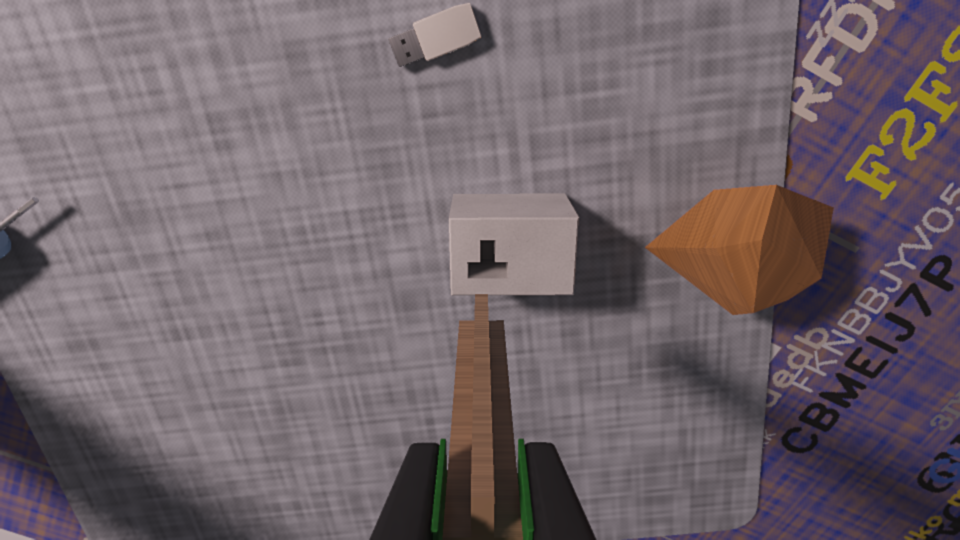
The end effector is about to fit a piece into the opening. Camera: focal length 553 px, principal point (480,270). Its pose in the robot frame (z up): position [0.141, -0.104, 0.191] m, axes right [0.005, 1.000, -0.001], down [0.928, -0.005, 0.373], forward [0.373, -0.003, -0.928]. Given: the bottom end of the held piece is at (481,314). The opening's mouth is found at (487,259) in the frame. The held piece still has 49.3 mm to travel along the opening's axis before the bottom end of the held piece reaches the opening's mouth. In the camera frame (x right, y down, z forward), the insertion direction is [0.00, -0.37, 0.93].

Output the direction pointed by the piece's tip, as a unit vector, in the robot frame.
[0.00, 0.00, -1.00]
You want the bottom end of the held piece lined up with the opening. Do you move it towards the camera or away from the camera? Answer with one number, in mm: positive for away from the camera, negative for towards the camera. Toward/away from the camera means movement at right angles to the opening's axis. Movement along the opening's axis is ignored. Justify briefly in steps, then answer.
Tip at (481,314), opening at (487,259)
Gap along the axis ≈ 49.3 mm
Pushed straight in, it lands at (481,261)
Its miss has a component of 1.8 px away from the camera
Scale that way ≈ 2.25 px/mm
Offset = 1.8 / 2.25 = 0.8 mm
Answer: -0.8
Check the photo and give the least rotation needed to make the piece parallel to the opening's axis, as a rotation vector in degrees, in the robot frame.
[0, 0, 0]
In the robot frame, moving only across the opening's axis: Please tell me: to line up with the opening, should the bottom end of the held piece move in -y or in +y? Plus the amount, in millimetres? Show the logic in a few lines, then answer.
Move right ≈ 2.7 mm, along [-0.02, 1.00, 0.00]
Move away from the camera ≈ -0.8 mm, along [1.00, 0.02, 0.00]
y: 2.7 × 1.0 + -0.8 × 0.02 = 2.7 mm
Answer: +y, 2.7 mm
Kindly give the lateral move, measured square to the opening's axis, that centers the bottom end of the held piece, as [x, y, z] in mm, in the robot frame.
[-0.8, 2.6, 0.0]
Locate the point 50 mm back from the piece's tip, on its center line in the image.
(482,404)
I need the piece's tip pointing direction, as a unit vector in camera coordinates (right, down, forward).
[0.00, -0.37, 0.93]
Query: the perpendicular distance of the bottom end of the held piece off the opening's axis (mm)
2.8 mm
